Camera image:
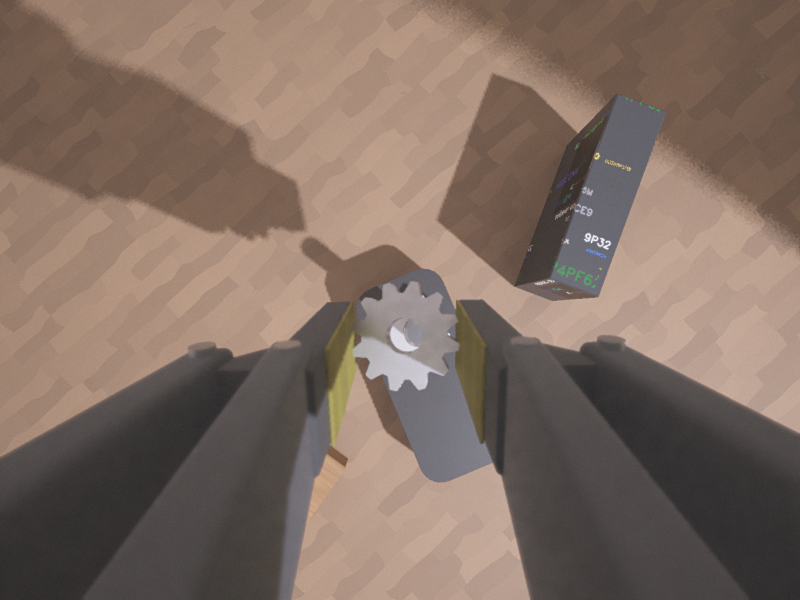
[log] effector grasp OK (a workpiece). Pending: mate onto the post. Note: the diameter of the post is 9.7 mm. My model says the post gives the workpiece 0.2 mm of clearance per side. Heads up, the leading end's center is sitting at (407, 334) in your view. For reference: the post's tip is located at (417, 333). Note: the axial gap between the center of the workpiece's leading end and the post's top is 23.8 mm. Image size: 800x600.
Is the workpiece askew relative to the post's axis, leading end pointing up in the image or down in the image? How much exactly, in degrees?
up, 0.3°
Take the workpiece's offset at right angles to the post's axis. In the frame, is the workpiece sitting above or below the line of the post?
Above
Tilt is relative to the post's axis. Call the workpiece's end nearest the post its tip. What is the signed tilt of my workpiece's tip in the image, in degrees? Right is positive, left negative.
6.4°
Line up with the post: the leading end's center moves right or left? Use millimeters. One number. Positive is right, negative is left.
3.7
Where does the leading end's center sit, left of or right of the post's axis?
left
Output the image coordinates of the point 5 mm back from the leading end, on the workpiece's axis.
(405, 335)
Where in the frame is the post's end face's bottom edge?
(417, 343)
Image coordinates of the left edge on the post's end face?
(407, 333)
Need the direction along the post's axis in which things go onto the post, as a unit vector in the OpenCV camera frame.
[0.01, 0.03, 1.00]
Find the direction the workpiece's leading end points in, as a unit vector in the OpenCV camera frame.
[0.12, 0.03, 0.99]
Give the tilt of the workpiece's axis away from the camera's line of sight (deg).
7.0°
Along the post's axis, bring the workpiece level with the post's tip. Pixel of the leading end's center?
(406, 330)
